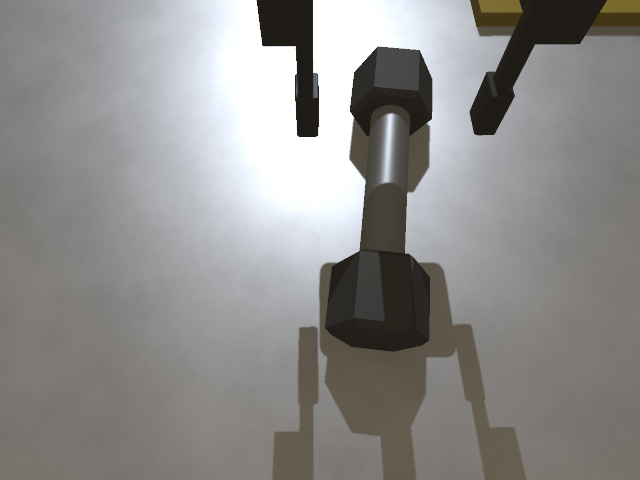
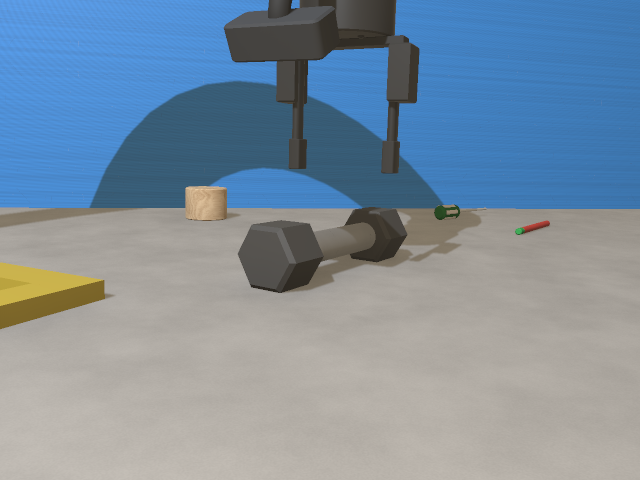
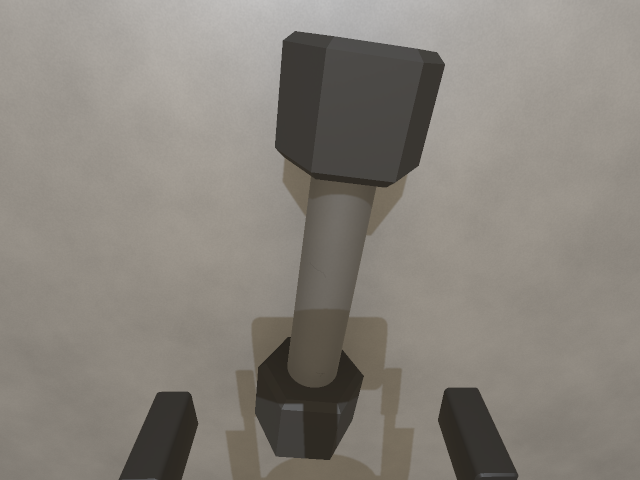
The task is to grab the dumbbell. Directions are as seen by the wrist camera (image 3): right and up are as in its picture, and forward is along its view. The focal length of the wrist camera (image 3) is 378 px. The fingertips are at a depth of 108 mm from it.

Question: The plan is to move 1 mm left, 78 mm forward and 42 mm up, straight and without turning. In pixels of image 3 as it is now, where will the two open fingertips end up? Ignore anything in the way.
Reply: (245, 252) and (387, 250)

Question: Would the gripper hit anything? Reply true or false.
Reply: true

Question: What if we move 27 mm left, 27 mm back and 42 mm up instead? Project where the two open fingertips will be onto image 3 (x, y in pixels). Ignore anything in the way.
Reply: (25, 266) and (352, 262)

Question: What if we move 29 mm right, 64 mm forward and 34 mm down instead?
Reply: (304, 419) and (458, 417)

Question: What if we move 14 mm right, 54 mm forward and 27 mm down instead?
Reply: (269, 414) and (432, 412)

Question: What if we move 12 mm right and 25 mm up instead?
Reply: (237, 320) and (482, 317)
